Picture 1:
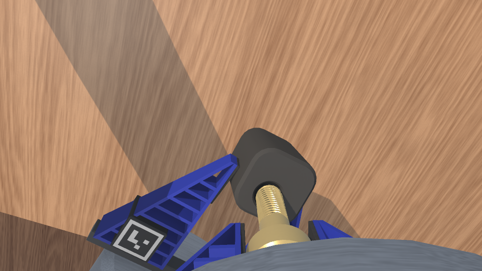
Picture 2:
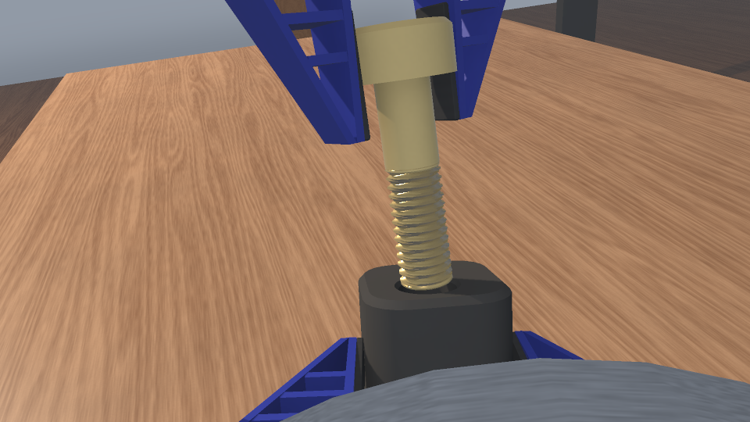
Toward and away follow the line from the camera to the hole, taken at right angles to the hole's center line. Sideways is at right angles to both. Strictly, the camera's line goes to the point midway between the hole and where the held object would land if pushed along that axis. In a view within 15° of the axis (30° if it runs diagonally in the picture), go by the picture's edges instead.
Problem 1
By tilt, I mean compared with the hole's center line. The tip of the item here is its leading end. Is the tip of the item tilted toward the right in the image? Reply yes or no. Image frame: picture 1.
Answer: yes
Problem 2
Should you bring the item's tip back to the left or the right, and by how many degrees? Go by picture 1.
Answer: The left, 7°
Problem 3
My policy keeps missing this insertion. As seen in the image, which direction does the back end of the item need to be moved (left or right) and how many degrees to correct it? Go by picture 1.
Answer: Right, 7 degrees
